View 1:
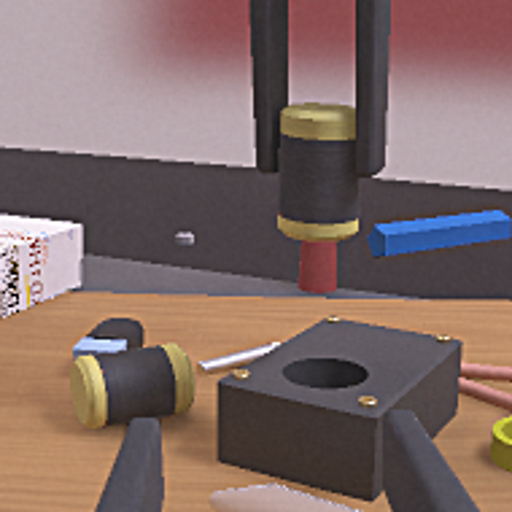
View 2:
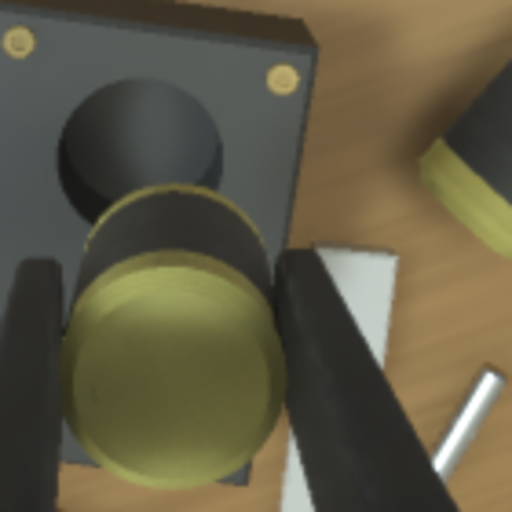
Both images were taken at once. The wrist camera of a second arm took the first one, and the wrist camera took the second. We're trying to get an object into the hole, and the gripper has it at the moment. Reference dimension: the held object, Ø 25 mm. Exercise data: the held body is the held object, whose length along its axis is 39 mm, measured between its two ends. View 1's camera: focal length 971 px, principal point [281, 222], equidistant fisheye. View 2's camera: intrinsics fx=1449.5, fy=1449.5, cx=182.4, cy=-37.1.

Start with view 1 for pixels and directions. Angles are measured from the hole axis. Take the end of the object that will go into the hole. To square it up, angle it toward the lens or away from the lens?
Toward the lens
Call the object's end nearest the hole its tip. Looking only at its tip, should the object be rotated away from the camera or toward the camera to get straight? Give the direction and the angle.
Toward the camera, 2°
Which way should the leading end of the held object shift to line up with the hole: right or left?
right
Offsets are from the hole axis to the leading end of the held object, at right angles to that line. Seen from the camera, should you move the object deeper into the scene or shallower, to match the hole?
Shallower
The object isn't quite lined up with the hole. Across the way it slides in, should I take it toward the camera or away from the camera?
toward
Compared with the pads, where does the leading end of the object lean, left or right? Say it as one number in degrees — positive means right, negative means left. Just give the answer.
-3
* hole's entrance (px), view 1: [325, 372]
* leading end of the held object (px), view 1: [317, 232]
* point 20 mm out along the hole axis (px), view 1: [327, 312]
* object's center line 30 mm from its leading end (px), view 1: [321, 135]
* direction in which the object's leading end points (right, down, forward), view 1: [-0.04, 0.97, 0.24]
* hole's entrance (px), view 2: [140, 160]
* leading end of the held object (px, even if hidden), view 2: [175, 271]
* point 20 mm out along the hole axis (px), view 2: [139, 196]
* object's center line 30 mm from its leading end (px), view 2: [172, 356]
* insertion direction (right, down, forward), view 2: [-0.02, -0.13, 0.99]
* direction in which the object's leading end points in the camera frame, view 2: [0.01, -0.11, 0.99]
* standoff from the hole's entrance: 4.4 cm
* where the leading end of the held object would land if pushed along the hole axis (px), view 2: [171, 178]
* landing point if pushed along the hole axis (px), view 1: [313, 367]
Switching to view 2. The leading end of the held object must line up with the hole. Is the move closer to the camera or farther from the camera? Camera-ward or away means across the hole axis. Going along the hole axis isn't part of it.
closer
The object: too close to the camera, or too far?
Too far
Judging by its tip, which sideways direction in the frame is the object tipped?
Right
